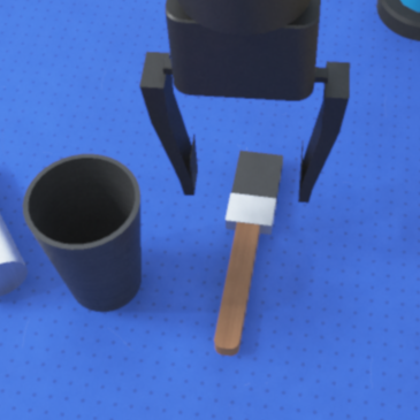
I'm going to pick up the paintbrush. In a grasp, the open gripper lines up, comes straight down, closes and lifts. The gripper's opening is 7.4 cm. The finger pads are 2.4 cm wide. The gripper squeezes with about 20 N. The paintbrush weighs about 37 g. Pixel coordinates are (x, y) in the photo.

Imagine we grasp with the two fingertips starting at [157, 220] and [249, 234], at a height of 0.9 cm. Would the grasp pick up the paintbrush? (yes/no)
no
